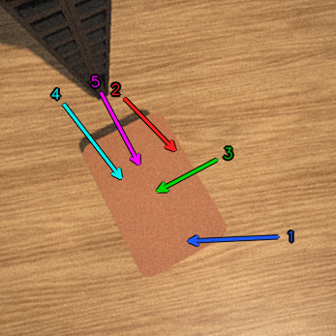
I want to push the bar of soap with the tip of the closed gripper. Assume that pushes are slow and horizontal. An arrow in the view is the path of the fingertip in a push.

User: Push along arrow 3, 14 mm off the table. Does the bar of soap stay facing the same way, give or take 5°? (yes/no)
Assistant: yes
